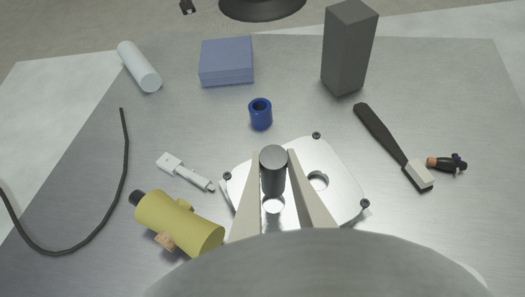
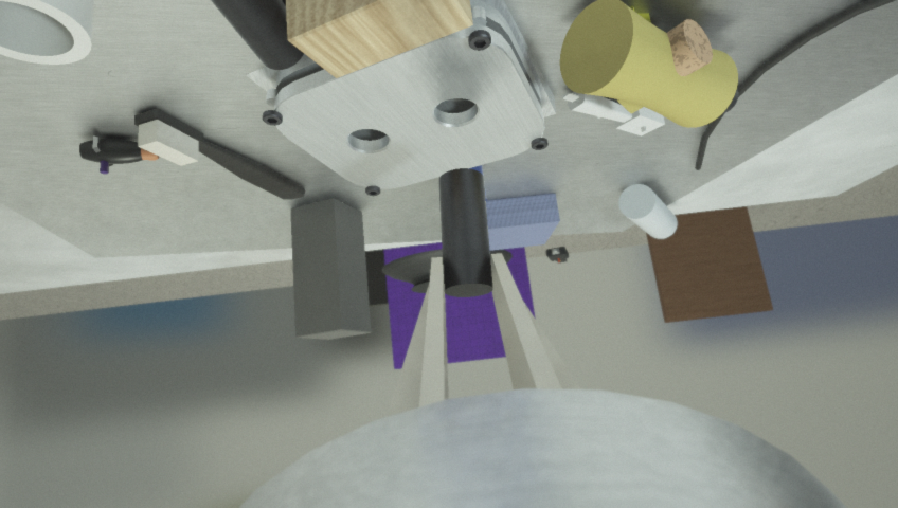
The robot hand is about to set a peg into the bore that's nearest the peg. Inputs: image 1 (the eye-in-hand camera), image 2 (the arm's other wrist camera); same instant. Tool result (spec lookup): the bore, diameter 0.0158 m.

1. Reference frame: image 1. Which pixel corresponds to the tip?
(273, 186)
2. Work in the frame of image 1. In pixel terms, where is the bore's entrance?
(273, 202)
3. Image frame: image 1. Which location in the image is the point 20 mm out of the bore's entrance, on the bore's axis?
(273, 191)
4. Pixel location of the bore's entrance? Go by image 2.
(456, 113)
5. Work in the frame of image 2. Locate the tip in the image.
(461, 179)
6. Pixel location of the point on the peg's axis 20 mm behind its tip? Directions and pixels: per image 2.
(464, 233)
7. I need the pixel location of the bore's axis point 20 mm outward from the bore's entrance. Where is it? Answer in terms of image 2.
(459, 161)
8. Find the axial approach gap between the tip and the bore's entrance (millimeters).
27.0
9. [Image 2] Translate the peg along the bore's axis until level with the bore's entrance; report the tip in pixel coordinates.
(456, 113)
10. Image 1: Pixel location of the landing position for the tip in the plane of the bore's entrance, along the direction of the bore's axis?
(273, 202)
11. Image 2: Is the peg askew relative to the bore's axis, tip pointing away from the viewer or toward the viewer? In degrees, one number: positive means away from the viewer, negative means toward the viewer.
0
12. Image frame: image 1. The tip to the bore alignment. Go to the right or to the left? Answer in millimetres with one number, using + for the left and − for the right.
-0.1
